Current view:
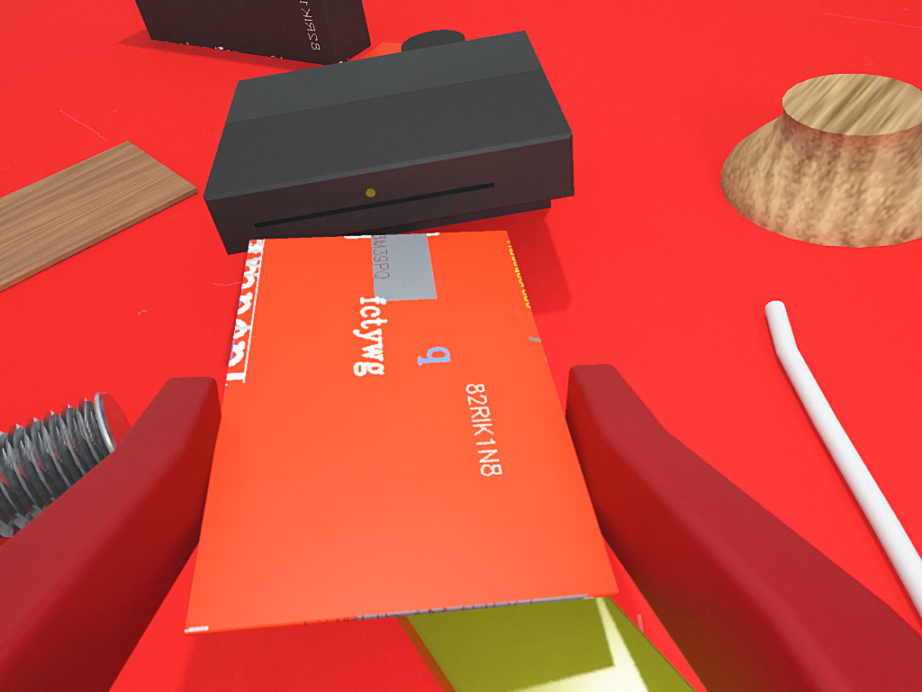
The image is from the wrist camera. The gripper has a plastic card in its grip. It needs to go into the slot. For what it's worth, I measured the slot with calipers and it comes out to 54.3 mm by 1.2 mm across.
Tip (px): [380, 236]
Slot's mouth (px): [373, 205]
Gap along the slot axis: 11.8 mm
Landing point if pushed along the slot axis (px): [379, 206]
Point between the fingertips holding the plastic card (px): [397, 415]
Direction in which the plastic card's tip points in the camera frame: [-0.12, -0.65, 0.75]
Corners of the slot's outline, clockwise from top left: [258, 222], [488, 183], [489, 187], [260, 227]
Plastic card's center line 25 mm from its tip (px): [386, 309]
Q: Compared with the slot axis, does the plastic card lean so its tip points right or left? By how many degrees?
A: 1.3° left
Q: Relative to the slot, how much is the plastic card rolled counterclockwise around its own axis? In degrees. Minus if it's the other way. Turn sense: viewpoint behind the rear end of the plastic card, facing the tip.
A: -9.9
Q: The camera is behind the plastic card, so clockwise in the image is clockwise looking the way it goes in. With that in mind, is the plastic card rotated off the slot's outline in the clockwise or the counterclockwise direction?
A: It's rotated off in the clockwise direction.
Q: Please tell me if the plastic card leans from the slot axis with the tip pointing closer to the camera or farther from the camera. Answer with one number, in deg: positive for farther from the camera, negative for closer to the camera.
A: 0.8
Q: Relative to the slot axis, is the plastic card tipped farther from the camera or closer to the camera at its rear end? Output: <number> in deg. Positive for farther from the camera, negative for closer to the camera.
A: -0.8
